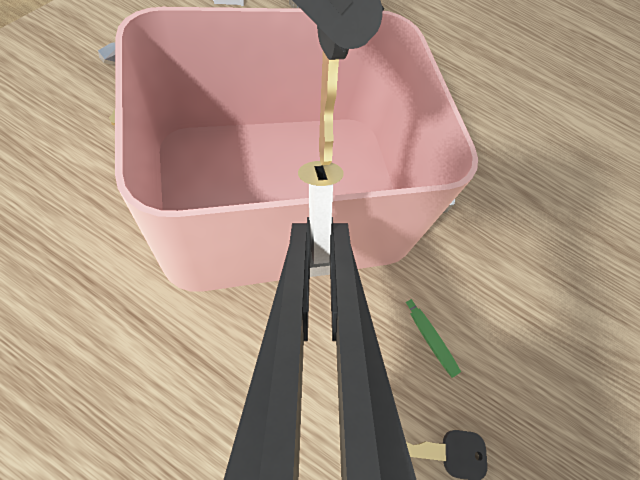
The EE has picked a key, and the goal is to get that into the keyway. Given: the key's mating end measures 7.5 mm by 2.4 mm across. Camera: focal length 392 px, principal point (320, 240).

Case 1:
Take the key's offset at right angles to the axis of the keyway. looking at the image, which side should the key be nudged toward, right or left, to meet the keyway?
left

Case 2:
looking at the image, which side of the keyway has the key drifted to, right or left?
right

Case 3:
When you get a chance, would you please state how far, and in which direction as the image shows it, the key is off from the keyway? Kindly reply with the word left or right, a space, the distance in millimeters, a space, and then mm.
right 1 mm

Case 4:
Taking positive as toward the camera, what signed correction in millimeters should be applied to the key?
+4 mm

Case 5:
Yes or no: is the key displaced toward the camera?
No

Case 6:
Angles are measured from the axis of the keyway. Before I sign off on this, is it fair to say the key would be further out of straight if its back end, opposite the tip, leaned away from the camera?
No

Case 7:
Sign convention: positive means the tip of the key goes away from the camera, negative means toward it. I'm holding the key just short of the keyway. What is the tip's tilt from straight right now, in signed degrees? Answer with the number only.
2

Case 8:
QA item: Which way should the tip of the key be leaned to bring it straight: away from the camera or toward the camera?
The tip should be leaned 2° toward the camera.
